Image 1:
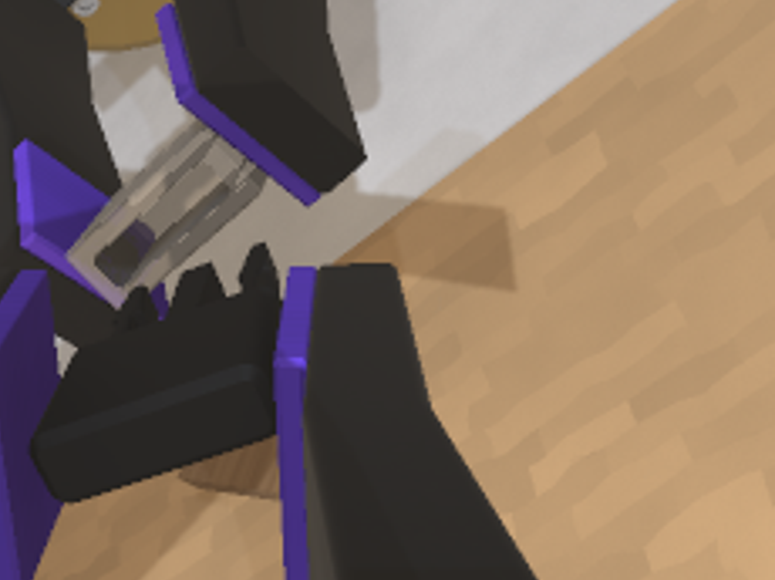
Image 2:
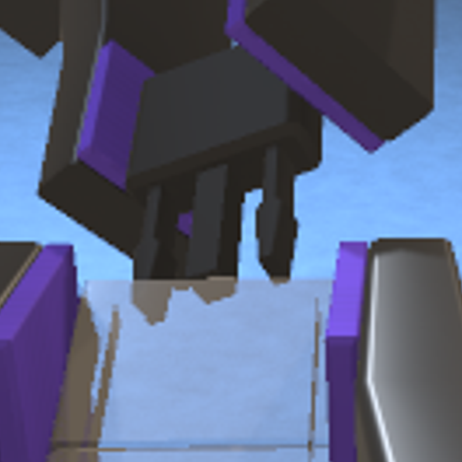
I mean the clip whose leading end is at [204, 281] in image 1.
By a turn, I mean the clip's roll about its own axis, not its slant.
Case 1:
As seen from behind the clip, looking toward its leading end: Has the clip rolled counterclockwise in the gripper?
Yes

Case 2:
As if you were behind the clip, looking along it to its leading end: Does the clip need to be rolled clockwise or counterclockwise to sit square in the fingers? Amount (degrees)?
Clockwise, 19°
